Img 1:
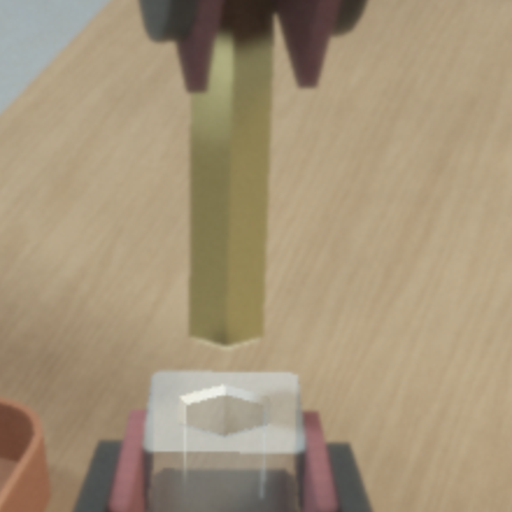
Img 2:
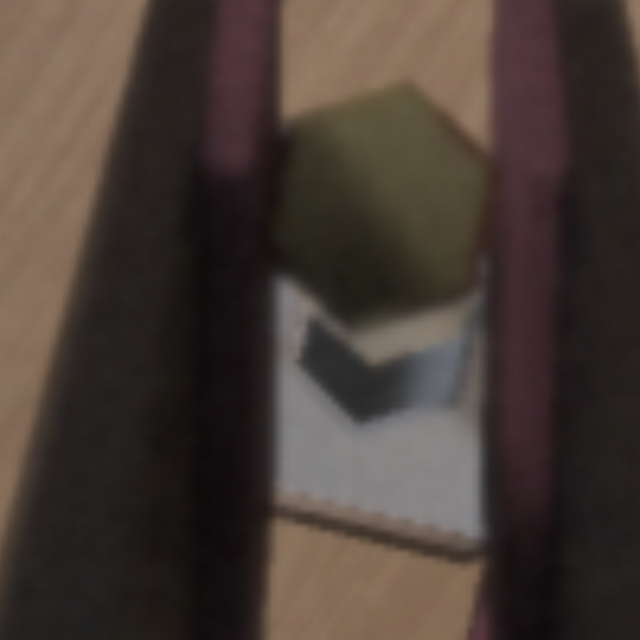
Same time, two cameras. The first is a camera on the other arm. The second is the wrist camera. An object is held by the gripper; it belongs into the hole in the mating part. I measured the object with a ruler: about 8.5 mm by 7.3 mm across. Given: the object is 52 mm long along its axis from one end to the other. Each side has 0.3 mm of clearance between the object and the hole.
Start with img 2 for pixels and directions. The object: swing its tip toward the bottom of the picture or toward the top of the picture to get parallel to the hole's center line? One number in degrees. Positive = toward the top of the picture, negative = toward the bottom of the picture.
-5
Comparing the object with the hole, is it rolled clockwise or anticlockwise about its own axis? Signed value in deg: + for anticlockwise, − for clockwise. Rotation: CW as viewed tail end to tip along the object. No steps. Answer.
1
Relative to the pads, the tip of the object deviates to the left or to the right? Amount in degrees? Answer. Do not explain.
Right, 1°
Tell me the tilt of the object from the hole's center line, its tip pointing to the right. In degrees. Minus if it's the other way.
1
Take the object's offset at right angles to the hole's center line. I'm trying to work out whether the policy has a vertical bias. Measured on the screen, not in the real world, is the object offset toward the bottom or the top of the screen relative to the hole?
Top
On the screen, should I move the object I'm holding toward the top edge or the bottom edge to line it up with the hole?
bottom
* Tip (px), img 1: x=225, y=330
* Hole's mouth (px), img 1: x=224, y=409
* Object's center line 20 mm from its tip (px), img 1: x=229, y=143
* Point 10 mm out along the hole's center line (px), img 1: x=225, y=318
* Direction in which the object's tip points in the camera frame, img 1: [-0.03, 0.90, 0.42]
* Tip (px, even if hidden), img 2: x=391, y=274
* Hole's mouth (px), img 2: x=381, y=328
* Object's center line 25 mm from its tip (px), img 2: x=387, y=248
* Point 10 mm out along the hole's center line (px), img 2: x=382, y=302
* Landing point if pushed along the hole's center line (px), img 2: x=390, y=297
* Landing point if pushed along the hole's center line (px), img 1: x=225, y=402
